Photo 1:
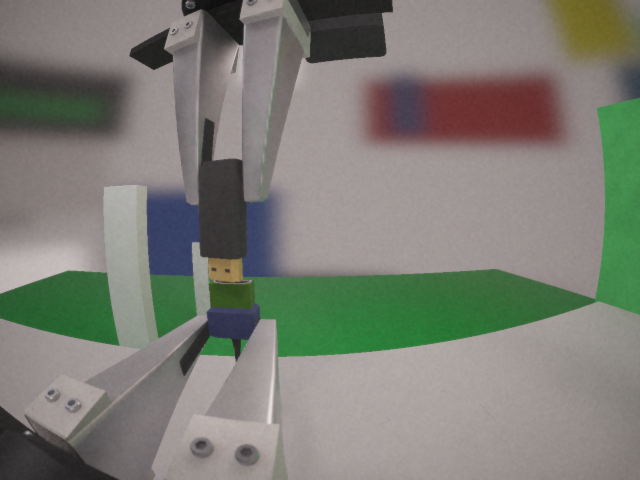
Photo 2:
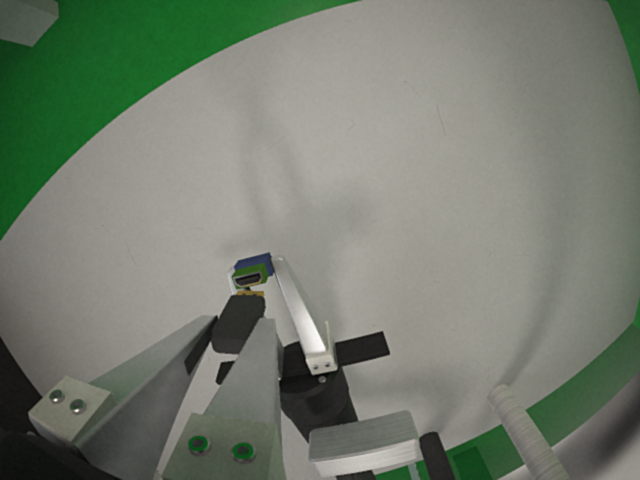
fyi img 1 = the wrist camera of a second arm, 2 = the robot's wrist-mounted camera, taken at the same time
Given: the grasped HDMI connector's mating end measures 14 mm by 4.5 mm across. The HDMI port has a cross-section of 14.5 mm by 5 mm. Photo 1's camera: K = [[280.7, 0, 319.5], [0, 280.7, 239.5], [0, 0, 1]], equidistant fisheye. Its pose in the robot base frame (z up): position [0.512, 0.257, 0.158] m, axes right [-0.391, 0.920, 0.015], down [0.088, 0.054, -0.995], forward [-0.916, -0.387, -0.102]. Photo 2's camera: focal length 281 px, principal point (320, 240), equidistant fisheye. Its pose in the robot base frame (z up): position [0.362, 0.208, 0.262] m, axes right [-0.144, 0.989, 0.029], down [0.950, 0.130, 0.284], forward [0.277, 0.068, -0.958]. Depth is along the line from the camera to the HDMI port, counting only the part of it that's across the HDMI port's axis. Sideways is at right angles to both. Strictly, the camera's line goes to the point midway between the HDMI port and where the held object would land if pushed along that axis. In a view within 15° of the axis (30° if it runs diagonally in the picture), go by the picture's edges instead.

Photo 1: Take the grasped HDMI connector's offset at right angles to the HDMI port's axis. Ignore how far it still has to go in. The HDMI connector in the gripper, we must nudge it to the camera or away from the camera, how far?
Away from the camera, 6.7 mm.
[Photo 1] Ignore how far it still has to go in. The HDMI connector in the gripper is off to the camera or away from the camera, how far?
To the camera, 6.7 mm.
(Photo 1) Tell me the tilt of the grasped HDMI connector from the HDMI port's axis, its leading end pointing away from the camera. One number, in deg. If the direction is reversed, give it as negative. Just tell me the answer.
1
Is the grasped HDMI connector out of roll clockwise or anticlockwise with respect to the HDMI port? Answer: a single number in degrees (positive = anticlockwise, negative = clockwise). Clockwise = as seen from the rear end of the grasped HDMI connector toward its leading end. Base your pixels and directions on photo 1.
-15
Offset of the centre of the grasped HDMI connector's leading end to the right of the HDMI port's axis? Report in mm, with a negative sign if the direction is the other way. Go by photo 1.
-2.8
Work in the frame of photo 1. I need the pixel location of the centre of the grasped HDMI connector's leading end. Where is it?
(224, 279)
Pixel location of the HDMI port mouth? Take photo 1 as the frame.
(231, 281)
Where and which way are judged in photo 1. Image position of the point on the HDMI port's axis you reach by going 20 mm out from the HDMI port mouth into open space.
(229, 232)
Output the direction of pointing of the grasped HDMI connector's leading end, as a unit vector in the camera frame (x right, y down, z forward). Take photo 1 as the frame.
[-0.01, 0.99, 0.11]
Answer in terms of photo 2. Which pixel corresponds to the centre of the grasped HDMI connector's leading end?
(251, 294)
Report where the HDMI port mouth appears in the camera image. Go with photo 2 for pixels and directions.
(248, 279)
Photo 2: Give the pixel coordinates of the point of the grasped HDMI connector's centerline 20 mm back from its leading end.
(243, 314)
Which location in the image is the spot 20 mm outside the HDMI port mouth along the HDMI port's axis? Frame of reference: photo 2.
(239, 297)
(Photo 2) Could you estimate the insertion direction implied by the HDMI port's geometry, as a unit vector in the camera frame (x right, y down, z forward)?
[-0.01, -0.28, 0.96]
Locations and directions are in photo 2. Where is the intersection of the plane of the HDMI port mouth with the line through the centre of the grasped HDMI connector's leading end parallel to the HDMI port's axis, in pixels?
(252, 292)
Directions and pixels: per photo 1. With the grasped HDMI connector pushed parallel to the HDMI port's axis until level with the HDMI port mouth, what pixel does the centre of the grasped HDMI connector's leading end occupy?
(224, 286)
